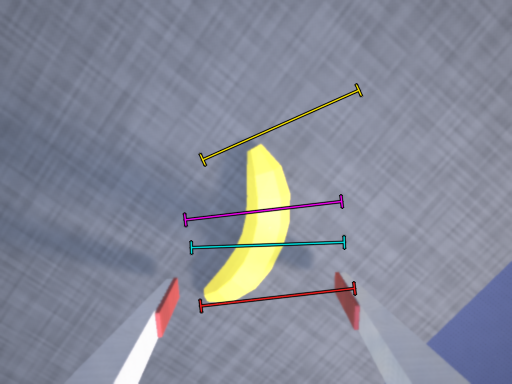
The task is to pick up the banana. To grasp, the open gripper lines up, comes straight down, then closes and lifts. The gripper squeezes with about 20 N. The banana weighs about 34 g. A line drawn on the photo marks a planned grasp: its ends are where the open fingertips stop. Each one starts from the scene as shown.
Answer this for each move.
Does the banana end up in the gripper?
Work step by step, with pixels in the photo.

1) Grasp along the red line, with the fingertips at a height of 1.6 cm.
Open fingertips: (200, 306) and (354, 288)
Way in: clear.
The fingers overlap it by 0.4 cm from their tips.
They meet a corner or a slope.
That's too steep for friction to hold.
Answer: No.

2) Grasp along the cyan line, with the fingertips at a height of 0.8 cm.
Open fingertips: (191, 247) and (344, 242)
Way in: clear.
The fingers overlap it by 1.5 cm from their tips.
Width at the pads: 3.0 cm
Once gripped, the pads press on it about 5° from head-on.
Weight: about 34 g
Center of mass: (254, 236), 0.7 cm horizontally from the middle of where it's gripped
The pads can hold that.
Answer: Yes.

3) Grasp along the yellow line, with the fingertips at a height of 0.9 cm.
Open fingertips: (202, 159) and (358, 90)
Way in: clear.
Between the pads: nothing. They close 0.1 cm short of it.
Answer: No.
